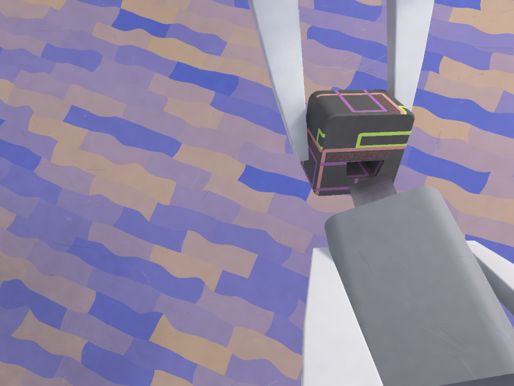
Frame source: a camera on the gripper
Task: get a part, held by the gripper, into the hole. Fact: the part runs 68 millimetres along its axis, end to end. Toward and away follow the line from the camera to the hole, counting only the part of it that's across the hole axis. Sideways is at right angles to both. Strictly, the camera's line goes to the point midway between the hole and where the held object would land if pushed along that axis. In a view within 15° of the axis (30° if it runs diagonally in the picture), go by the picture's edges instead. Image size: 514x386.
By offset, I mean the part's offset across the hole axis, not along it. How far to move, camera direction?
4.1 mm away from the camera.
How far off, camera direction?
4.1 mm too close to the camera.
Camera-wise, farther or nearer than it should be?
Nearer
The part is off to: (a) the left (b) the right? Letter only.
a
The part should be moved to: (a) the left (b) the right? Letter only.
b
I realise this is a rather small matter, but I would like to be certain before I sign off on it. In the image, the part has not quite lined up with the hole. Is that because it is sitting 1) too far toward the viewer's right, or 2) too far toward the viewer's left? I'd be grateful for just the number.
2
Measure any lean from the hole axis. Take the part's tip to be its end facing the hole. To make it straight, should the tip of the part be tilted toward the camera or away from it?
The tip should be tilted 3° away from the camera.
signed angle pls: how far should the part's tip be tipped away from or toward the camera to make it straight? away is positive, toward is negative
+3°
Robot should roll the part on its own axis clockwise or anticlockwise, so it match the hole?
clockwise
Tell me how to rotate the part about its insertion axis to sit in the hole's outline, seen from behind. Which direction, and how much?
Clockwise, 29 degrees
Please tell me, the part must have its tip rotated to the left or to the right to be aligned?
To the left.
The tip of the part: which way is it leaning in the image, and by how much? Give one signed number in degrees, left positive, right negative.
-10°
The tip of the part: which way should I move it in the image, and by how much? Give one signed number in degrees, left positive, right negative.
10°
